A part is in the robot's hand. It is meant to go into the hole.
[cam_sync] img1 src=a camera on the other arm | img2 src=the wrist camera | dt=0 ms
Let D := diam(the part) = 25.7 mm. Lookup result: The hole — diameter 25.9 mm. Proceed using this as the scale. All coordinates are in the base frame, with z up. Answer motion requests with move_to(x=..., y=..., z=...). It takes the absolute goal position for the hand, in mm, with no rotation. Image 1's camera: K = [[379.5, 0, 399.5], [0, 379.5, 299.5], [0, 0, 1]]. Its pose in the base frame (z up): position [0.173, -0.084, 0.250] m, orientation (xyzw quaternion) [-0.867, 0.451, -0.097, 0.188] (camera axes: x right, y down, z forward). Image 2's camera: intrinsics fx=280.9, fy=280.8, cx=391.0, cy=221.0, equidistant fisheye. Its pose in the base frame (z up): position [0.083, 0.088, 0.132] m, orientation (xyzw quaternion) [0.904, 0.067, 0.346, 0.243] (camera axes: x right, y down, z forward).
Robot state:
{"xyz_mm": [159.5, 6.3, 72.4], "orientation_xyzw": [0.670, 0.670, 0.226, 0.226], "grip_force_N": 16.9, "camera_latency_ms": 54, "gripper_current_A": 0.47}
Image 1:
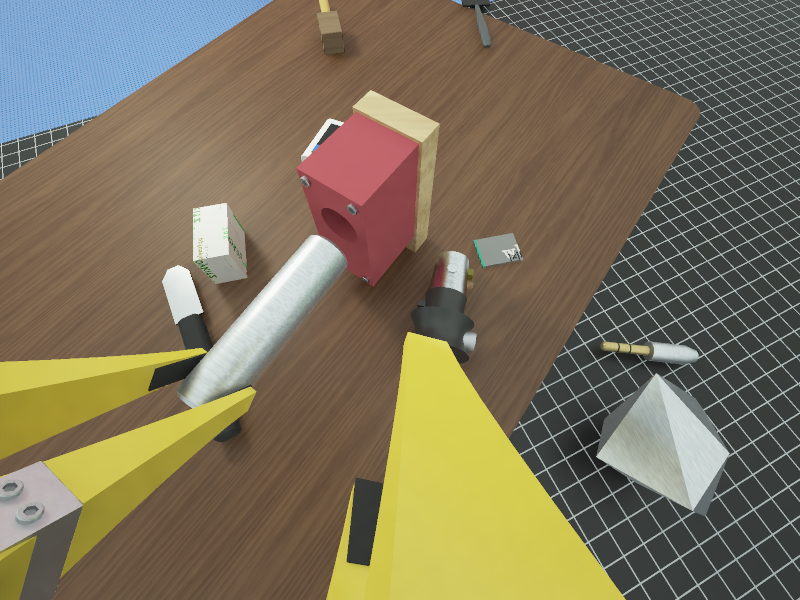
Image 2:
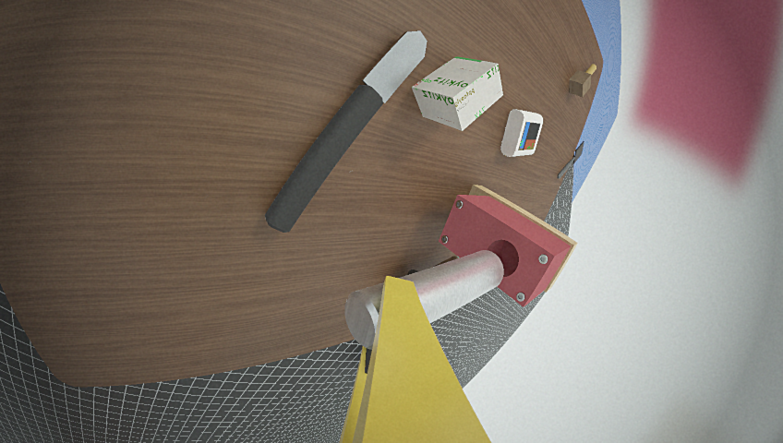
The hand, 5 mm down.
move_to(x=159.5, y=6.3, z=67.4)
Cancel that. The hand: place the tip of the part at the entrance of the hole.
move_to(x=174.5, y=11.8, z=72.5)
